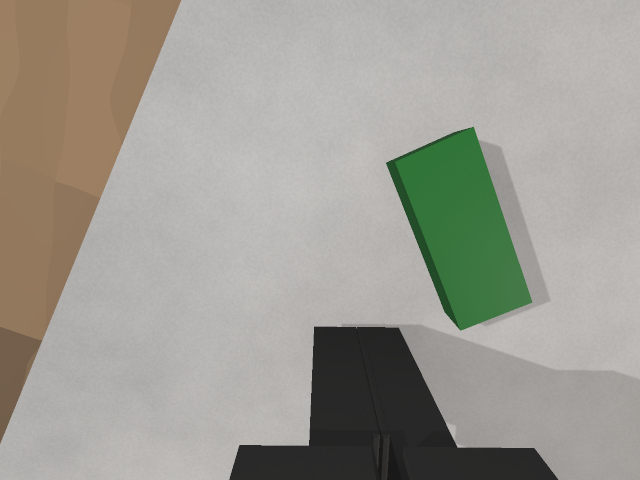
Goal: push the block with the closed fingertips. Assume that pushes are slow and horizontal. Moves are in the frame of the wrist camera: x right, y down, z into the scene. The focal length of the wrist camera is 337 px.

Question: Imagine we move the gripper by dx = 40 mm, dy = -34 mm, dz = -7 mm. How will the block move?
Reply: It slides, and turns counterclockwise by about 60° (seen from above).

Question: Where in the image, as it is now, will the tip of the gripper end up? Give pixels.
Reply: [501, 249]

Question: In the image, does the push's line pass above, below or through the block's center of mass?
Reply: Below it
